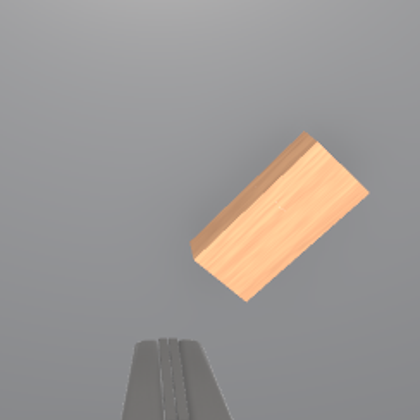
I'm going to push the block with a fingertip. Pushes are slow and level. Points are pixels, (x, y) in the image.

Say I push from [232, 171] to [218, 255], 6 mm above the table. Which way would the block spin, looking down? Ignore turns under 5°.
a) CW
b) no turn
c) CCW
c
